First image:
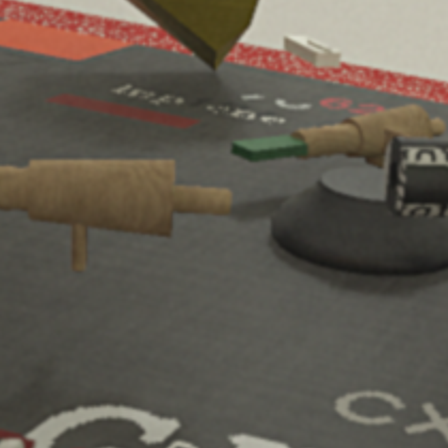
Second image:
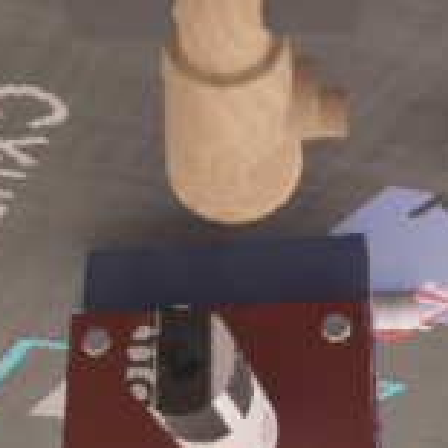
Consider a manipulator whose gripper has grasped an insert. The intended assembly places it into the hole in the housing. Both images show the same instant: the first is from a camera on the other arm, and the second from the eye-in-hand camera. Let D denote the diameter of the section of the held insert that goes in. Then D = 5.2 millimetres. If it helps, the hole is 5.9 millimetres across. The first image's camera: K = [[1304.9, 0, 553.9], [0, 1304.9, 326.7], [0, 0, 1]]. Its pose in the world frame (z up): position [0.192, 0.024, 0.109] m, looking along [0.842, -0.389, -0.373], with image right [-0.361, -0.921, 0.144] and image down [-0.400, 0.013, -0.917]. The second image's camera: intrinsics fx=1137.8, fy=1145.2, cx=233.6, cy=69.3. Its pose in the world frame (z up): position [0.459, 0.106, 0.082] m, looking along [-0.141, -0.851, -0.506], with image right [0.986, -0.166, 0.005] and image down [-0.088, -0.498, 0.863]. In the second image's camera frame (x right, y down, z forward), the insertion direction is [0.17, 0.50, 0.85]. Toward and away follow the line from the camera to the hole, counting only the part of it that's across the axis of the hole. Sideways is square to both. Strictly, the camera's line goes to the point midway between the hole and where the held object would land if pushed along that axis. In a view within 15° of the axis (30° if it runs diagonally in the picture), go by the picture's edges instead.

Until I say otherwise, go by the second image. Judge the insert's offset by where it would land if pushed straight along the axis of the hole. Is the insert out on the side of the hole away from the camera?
Yes

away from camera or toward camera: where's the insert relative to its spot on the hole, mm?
away from camera, 3 mm

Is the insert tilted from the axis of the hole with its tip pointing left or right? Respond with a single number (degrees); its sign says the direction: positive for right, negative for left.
-6.9

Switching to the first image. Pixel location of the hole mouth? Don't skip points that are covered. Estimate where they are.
(394, 176)

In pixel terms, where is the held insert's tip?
(230, 202)

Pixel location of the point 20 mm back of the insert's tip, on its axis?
(122, 195)

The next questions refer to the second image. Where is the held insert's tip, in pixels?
(236, 199)

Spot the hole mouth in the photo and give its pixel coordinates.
(180, 359)

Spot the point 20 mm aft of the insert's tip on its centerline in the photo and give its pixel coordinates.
(231, 119)

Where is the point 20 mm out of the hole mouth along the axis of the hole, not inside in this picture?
(146, 312)

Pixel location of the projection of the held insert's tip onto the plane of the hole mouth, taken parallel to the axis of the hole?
(270, 281)

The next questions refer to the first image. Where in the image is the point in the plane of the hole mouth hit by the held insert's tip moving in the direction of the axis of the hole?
(373, 205)

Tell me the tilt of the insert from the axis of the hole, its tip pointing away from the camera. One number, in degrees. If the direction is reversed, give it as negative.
-7.4

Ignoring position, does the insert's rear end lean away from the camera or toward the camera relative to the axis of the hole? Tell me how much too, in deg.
away, 7.4°
